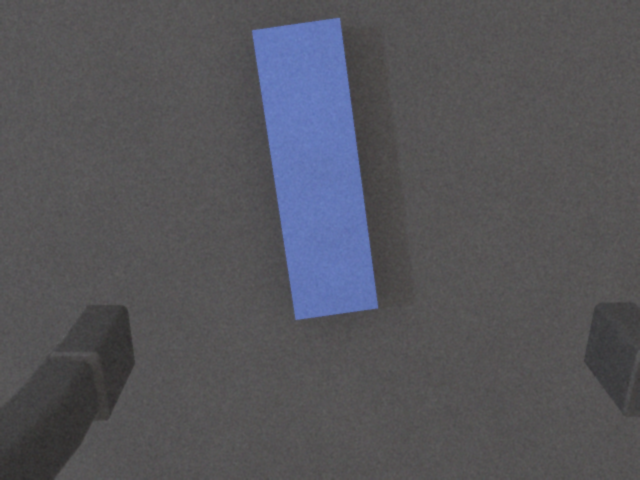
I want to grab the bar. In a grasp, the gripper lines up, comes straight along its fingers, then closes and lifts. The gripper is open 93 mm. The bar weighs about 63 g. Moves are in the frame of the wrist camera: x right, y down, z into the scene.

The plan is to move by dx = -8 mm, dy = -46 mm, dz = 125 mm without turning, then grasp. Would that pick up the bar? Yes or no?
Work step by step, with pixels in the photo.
Open fingertips: (208, 175) and (433, 174)
Their height above the table: 21 mm
Way in: clear.
Between the pads: nothing. They close 4 mm short of it.
Answer: No

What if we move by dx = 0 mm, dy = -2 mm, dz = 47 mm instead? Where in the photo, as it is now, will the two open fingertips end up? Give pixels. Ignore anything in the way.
(184, 301) and (514, 299)

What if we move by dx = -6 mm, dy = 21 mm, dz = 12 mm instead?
(120, 420) and (535, 417)
